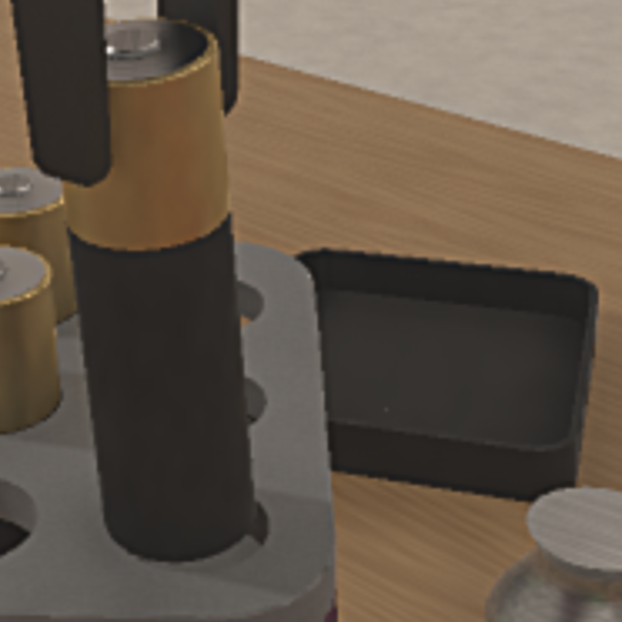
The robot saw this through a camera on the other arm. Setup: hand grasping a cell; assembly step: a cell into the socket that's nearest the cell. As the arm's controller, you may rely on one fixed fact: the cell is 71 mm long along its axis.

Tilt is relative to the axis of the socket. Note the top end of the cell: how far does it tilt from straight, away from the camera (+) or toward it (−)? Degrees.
-3°

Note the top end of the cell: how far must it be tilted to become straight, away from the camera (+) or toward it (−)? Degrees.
3°

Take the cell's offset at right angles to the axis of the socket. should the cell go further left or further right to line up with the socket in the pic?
further right

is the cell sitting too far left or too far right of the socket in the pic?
too far left

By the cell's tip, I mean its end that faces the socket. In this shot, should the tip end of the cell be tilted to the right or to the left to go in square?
It should be tilted to the left.

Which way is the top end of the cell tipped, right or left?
It's tipped left.

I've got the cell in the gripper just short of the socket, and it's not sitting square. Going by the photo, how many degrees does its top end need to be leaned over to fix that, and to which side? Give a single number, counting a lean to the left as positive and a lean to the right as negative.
-3°
